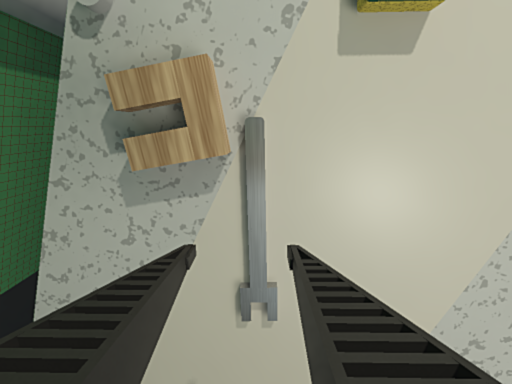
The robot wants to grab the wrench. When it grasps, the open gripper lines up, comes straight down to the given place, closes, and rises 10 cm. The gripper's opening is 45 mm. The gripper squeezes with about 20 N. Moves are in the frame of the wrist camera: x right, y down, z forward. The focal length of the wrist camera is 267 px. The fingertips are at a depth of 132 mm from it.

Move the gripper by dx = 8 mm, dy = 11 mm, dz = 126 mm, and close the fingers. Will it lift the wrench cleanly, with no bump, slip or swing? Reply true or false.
true

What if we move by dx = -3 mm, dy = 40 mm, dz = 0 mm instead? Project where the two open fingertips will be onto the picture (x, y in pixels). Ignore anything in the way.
(191, 329) and (281, 330)

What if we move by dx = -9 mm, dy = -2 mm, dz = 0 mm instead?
(177, 245) and (267, 245)

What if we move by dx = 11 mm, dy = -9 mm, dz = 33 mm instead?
(225, 223) and (298, 223)

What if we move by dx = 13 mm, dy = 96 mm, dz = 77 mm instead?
(234, 351) and (292, 351)

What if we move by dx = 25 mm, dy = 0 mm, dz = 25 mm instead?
(248, 240) and (325, 240)

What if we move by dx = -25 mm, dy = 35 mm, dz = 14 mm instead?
(157, 307) and (239, 308)

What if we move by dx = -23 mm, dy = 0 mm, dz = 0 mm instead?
(149, 249) and (240, 250)

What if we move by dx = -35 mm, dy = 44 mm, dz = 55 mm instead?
(163, 295) and (227, 296)
